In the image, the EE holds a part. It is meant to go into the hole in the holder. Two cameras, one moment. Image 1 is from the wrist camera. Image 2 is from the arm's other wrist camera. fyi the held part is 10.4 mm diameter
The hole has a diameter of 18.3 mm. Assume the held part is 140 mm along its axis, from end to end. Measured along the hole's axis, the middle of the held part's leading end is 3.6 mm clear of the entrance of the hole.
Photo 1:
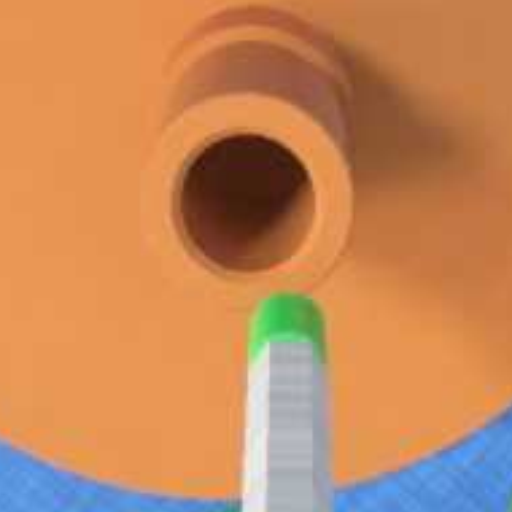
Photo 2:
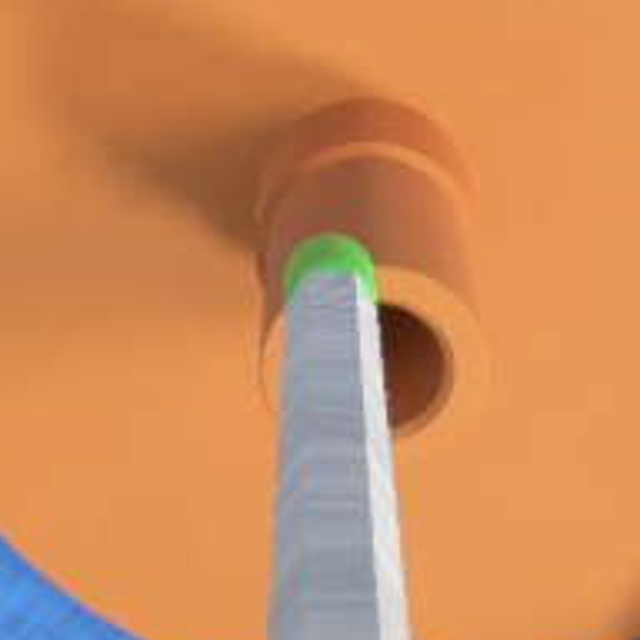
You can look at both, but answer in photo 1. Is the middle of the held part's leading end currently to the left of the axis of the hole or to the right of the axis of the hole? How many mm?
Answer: right, 5.8 mm
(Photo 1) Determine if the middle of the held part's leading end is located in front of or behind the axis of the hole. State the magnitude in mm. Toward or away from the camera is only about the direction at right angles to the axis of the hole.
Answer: behind, 14.8 mm
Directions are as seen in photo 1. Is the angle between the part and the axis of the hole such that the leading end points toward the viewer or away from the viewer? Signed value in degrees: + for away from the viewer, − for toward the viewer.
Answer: -7
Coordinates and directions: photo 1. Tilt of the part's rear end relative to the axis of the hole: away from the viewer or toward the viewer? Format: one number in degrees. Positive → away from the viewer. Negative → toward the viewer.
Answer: 7
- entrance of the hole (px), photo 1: (248, 207)
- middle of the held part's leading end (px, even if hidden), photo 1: (288, 325)
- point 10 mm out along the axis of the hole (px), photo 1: (246, 227)
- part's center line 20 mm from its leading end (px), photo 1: (288, 393)
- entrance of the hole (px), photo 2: (372, 372)
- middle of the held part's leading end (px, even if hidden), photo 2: (329, 273)
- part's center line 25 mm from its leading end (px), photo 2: (330, 336)
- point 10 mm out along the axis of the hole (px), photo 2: (374, 408)
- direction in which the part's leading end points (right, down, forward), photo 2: [-0.02, -0.40, 0.91]
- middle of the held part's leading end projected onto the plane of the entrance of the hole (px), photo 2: (329, 262)
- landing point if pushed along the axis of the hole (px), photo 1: (288, 316)
